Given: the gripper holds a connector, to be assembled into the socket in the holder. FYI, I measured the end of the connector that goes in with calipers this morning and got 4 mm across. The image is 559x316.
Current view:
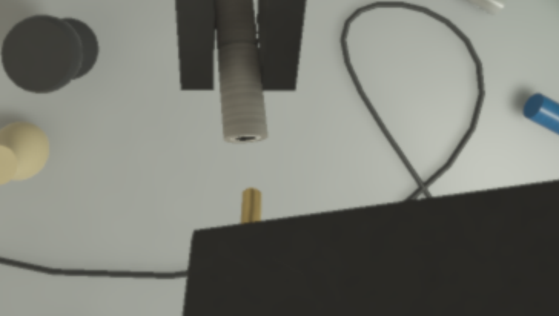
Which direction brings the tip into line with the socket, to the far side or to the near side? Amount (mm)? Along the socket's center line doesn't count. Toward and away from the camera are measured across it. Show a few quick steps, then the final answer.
Tip at (252, 190), socket at (245, 138)
Gap along the axis ≈ 9.7 mm
Pushed straight in, it lands at (247, 141)
Its miss has a component of 3.6 px to the far side
Scale that way ≈ 1.04 px/mm
Offset = 3.6 / 1.04 = 3.5 mm
Answer: 3.5 mm to the near side
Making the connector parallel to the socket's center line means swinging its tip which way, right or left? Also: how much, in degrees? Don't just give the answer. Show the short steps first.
Tip at (252, 190)
10 mm back along its center line: (249, 240)
If it were straight, that would be at (257, 244)
The difference has a component of 7.0 px left
At about 5.28 px/mm, that's 7.0 / 5.28 = 1.3 mm
Its back end leans asin(1.3 / 10) = 7° that way, so its tip points right
Answer: 7° left
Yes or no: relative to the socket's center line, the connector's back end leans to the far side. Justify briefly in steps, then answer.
If it were straight, the connector would be seen about 83° from end-on
It's seen about 65° from end-on
Its back end leans 83 - 65 = 18° to the near side, so its tip points to the far side
Answer: No
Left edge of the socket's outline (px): (235, 139)
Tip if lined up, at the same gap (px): (250, 188)
